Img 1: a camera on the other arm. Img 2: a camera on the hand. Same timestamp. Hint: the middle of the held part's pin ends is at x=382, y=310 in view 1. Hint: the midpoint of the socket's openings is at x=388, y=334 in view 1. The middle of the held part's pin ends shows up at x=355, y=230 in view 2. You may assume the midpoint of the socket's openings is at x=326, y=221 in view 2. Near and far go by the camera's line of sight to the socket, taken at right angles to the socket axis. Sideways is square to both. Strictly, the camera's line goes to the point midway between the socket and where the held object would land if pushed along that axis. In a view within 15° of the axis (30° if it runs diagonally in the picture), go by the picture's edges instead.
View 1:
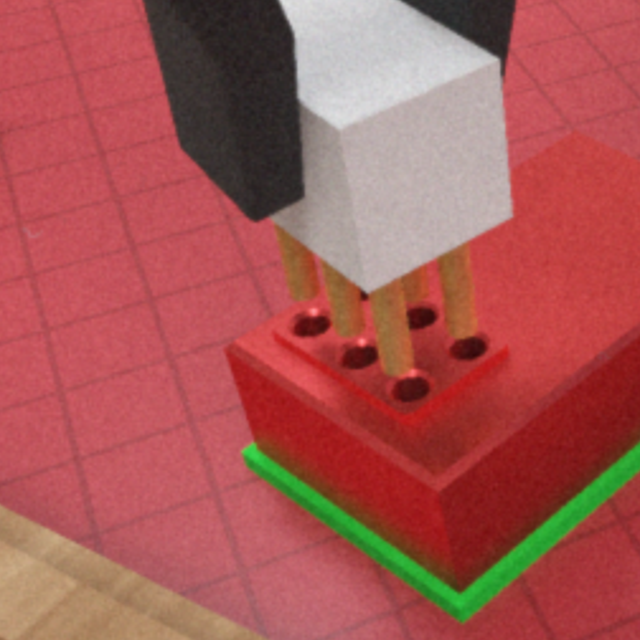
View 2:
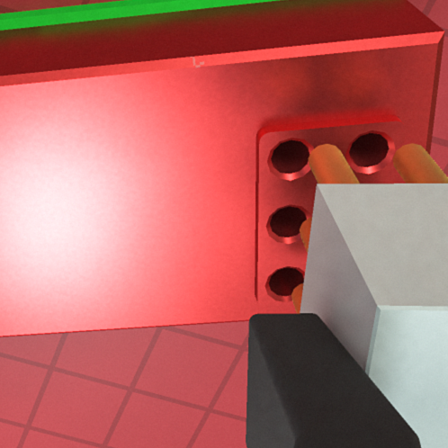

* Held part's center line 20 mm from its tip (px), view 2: x=394, y=303
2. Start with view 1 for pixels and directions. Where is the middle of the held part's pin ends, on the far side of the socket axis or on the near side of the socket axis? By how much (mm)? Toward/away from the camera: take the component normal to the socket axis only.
3.8 mm to the near side
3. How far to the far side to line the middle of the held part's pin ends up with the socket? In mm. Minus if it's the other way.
+3.8
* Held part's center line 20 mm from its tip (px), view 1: x=365, y=207
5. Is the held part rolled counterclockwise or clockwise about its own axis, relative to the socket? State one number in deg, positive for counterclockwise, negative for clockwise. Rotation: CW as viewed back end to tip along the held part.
-5
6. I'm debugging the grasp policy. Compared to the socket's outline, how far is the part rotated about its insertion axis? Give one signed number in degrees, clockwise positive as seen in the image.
5°
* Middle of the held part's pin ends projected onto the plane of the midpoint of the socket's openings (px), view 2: x=341, y=203
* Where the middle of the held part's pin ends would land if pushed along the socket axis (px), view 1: x=391, y=348
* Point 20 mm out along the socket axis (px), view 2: x=362, y=291
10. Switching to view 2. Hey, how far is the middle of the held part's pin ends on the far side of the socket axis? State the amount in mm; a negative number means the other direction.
-1.9
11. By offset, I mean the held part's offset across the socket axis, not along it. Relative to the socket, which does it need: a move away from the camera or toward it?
away
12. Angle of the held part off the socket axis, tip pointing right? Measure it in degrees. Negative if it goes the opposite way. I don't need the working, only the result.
+1
